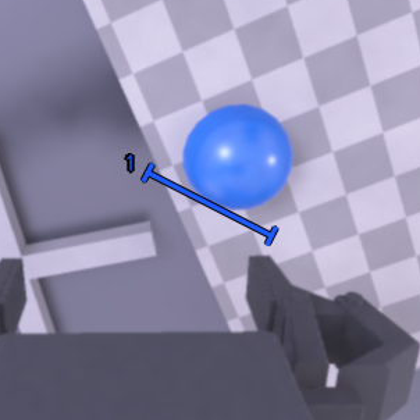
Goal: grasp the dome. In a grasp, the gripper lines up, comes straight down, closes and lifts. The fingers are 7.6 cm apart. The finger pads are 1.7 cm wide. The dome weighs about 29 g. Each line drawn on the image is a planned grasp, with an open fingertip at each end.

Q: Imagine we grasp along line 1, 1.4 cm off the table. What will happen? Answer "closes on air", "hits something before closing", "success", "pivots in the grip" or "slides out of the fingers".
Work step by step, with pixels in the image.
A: Open fingertips: (147, 172) and (271, 235)
Way in: clear.
The fingers overlap it by 0.9 cm from their tips.
They meet a corner or a slope.
That's too steep for friction to hold.
Answer: slides out of the fingers
